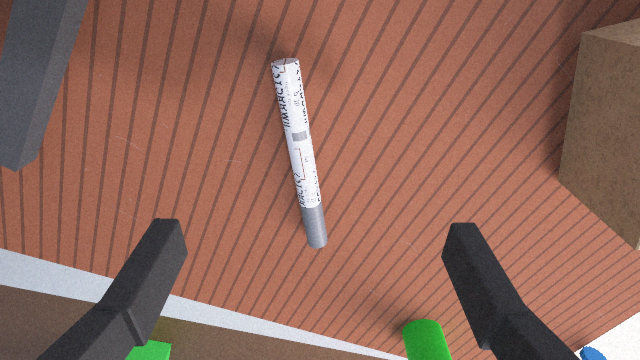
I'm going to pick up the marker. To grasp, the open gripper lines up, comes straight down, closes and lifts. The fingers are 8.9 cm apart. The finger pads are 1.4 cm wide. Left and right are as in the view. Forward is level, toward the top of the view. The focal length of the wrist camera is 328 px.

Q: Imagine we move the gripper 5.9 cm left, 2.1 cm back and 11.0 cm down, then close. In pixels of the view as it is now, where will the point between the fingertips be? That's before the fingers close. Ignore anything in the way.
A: (227, 146)

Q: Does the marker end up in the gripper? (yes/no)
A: no

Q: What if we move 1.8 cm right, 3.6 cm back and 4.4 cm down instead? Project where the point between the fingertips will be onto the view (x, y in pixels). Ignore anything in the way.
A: (350, 231)

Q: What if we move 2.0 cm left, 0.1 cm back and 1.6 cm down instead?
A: (264, 211)
